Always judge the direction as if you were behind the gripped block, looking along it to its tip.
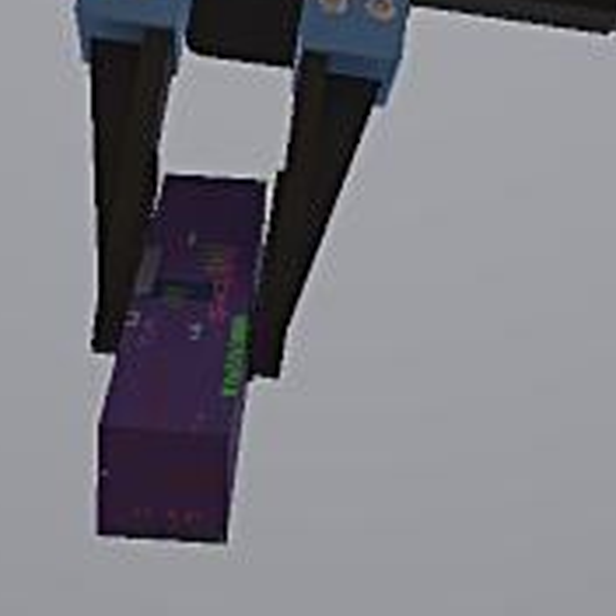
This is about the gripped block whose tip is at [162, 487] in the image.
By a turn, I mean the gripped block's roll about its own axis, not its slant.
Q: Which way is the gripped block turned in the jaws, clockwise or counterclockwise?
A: Clockwise
